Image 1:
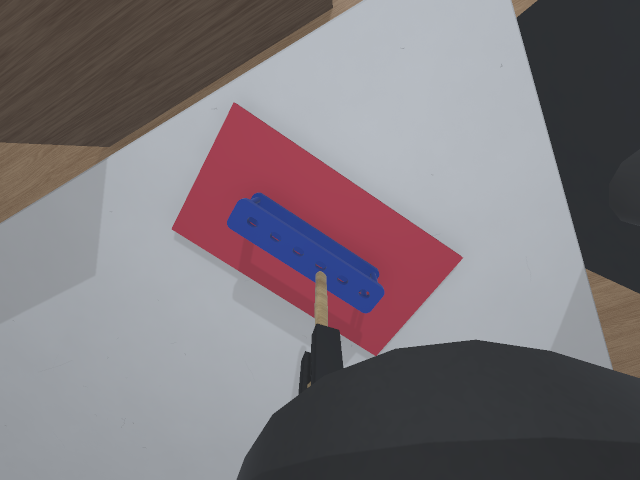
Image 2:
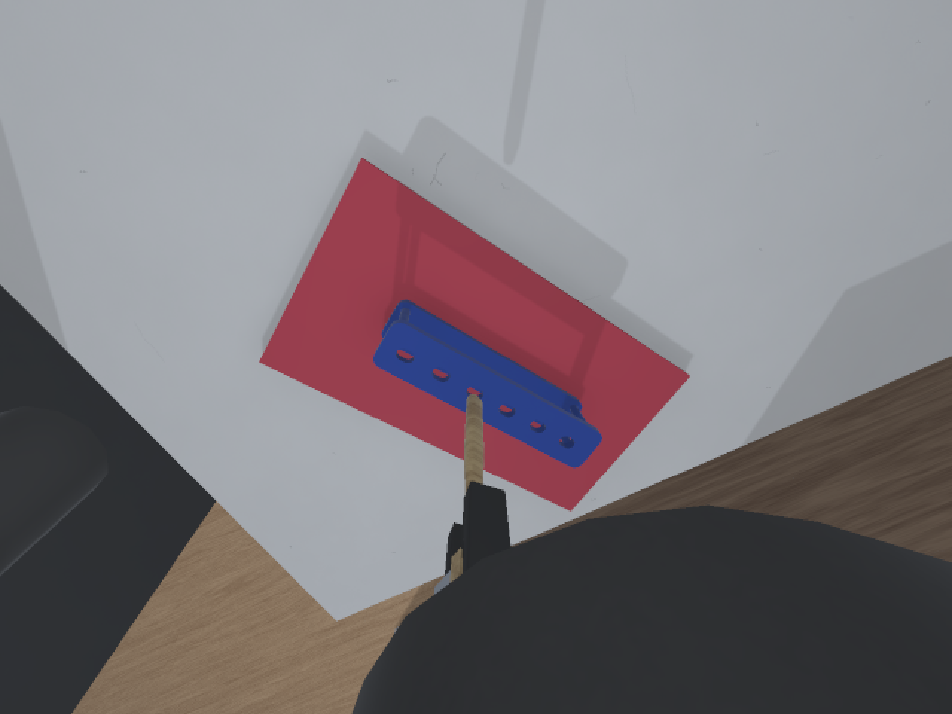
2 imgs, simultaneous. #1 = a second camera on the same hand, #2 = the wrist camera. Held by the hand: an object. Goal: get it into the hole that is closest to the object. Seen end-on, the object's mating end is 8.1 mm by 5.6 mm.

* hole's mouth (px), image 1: x=320, y=266
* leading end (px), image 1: x=321, y=273
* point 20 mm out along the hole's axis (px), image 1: x=318, y=276
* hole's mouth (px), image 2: x=475, y=393
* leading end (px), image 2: x=474, y=397
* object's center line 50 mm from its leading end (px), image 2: x=474, y=455
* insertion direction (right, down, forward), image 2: [-0.09, -0.39, 0.92]
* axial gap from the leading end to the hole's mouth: 9 mm
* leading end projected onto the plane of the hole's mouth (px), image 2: x=472, y=389
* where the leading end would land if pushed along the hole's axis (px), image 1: x=322, y=268

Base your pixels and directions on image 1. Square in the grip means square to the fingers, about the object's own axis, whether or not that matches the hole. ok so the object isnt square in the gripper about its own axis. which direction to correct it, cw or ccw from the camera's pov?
ccw

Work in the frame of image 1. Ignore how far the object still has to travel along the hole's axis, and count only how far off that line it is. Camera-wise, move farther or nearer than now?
Nearer

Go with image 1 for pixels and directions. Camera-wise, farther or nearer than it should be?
Farther

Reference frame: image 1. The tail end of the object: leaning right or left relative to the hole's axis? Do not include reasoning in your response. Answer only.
right

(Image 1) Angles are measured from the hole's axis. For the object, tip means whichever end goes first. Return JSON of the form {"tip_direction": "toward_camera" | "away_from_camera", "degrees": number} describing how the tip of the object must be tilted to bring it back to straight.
{"tip_direction": "away_from_camera", "degrees": 2}

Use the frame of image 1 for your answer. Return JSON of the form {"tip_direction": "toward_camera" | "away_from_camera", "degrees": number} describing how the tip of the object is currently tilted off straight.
{"tip_direction": "toward_camera", "degrees": 2}

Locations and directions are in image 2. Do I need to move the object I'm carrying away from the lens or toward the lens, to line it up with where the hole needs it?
I need to move it away from the lens.

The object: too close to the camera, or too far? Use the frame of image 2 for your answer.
Too close

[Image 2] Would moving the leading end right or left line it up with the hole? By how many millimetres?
right, 1 mm
